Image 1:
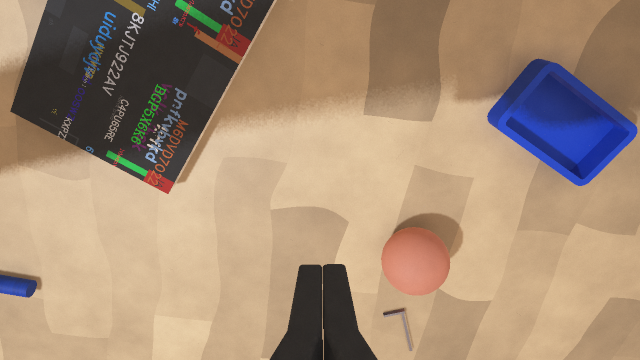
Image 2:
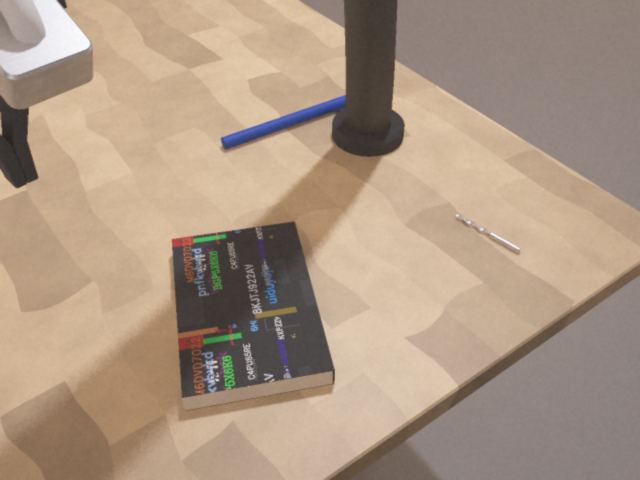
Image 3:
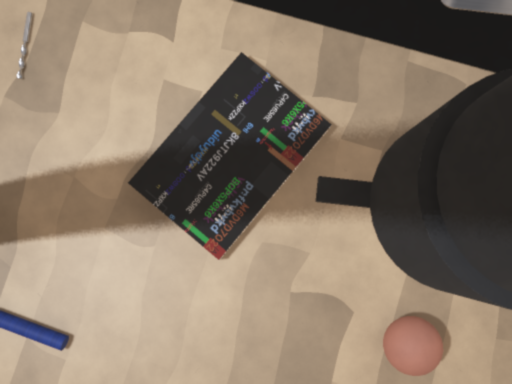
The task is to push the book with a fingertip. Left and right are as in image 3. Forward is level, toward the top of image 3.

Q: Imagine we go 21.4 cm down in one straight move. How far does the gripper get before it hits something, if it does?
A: About 19.7 cm
